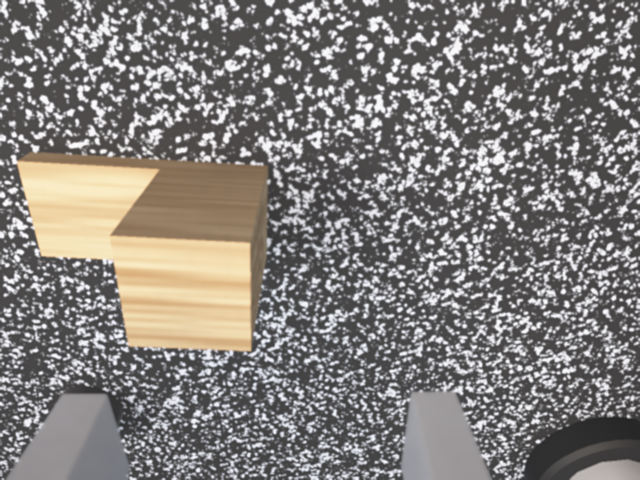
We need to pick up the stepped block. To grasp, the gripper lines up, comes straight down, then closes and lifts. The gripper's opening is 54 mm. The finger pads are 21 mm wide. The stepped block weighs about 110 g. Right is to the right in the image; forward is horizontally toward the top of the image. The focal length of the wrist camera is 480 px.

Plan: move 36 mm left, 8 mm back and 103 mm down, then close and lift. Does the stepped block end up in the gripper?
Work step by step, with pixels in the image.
Open fingertips: [124, 219] and [266, 219]
Their height above the table: 40 mm
Way in: clear.
The fingers overlap it by 29 mm from their tips.
Width at the pads: 45 mm
Once gripped, the pads press on it head-on.
Weight: about 110 g
Center of mass: [184, 239], 20 mm horizontally from the middle of where it's gripped
The pads can hold that.
Answer: Yes

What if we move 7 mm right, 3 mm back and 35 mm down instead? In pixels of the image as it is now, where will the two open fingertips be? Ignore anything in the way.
[198, 325] and [409, 324]
